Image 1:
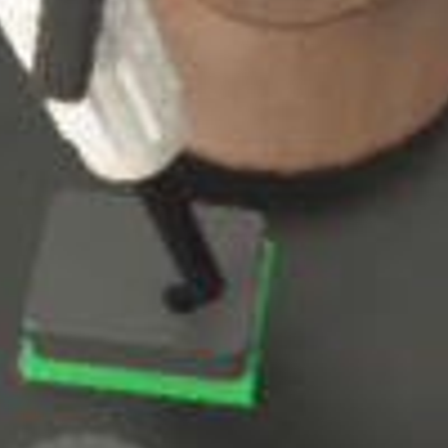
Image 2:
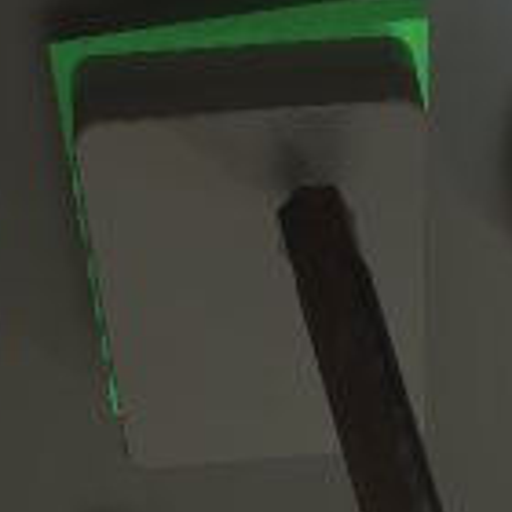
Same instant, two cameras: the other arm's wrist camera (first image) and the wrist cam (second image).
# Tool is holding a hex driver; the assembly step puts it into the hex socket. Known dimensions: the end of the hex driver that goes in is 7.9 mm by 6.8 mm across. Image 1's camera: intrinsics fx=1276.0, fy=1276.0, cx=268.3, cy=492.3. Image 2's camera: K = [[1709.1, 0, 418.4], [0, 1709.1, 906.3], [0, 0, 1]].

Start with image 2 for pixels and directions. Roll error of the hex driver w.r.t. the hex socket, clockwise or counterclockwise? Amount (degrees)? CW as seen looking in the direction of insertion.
21° counterclockwise
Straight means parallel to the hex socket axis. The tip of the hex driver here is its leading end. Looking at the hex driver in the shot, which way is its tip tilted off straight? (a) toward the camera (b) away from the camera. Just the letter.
a
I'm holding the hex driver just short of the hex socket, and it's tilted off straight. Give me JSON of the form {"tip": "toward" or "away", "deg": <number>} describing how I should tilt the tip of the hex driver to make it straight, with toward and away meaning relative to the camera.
{"tip": "away", "deg": 13}
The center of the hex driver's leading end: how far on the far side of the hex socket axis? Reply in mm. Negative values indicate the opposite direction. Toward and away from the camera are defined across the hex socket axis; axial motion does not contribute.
-5.1
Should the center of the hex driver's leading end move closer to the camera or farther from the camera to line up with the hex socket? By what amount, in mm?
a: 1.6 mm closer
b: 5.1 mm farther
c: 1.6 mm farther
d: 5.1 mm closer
b
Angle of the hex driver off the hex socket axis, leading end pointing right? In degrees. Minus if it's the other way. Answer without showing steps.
-6
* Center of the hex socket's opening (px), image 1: [183, 296]
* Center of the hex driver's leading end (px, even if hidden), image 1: [208, 290]
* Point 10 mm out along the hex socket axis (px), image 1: [182, 267]
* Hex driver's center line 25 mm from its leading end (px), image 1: [176, 224]
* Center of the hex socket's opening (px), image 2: [317, 233]
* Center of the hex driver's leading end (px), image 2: [311, 206]
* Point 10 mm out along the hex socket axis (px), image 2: [326, 294]
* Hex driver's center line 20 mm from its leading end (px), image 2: [357, 362]
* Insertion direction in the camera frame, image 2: [-0.13, -0.84, 0.53]
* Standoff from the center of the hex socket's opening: 2.4 mm
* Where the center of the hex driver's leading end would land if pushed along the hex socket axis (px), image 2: [309, 192]
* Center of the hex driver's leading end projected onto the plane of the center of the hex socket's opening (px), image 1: [208, 296]
